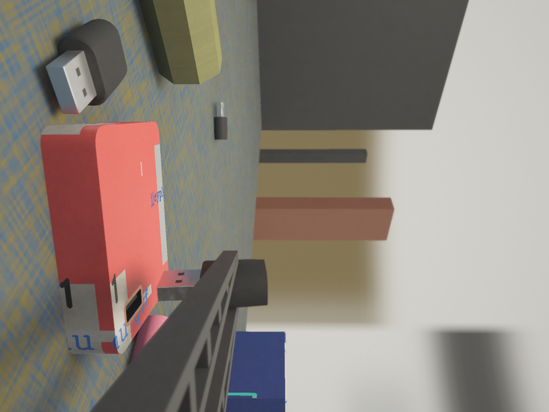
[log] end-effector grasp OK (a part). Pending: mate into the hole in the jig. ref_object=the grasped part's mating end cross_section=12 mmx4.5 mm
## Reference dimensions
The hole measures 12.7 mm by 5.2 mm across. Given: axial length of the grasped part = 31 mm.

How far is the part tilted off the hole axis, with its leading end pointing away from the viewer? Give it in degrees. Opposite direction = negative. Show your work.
If it were straight, the part would be seen about 73° from end-on
It's seen about 79° from end-on
Its tail end leans 79 - 73 = 6° away from the viewer, so its leading end points toward the viewer
Answer: -6

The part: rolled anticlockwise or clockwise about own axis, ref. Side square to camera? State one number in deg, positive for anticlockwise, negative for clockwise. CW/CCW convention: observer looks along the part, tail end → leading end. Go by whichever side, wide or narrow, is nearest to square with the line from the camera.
25

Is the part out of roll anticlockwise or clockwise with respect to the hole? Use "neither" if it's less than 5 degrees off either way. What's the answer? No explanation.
neither

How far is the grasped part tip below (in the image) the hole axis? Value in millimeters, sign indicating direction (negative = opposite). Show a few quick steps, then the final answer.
Leading end at (160, 285), hole at (134, 304)
Gap along the axis ≈ 9.1 mm
Pushed straight in, it lands at (129, 285)
Its miss has a component of 19.6 px toward the top of the picture
Scale that way ≈ 3.46 px/mm
Offset = 19.6 / 3.46 = 5.7 mm
Answer: -5.7

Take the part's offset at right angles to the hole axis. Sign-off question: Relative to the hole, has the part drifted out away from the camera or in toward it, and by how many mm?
In toward the camera, 4.6 mm

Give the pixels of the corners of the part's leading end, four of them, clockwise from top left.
(163, 270), (164, 283), (157, 302), (156, 287)

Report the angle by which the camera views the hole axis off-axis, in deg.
70

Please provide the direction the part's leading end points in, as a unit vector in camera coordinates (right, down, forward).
[-1.00, 0.02, -0.09]

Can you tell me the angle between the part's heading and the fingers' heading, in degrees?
97

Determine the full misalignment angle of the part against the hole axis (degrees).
7
